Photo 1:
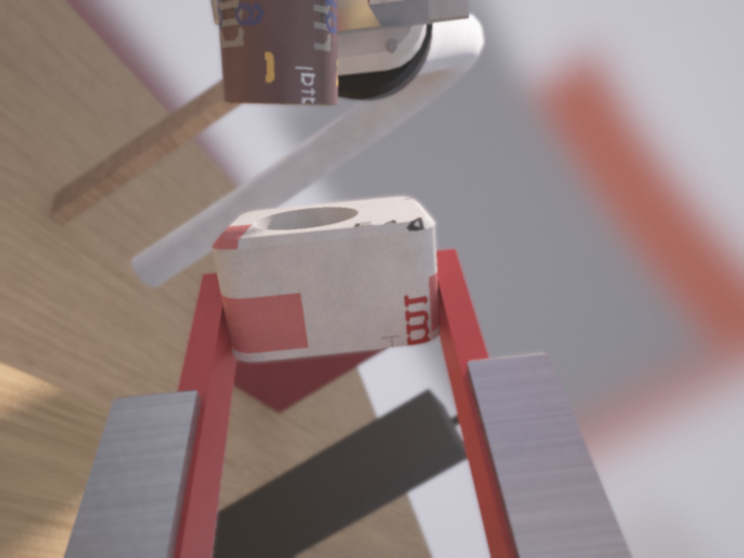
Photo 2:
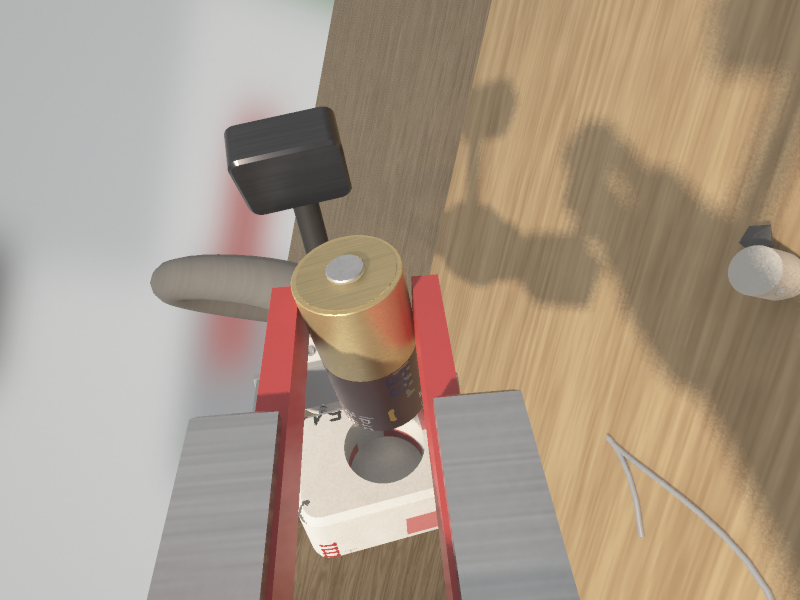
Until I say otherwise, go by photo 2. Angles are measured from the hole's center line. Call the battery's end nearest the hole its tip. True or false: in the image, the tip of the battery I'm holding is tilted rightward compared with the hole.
True
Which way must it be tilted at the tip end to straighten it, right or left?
left
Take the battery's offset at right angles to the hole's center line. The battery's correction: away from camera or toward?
Toward the camera.
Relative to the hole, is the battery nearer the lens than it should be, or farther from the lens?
Farther
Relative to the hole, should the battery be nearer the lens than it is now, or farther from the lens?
Nearer
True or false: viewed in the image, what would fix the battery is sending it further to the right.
False
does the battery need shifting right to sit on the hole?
no
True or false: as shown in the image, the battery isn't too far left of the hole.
True
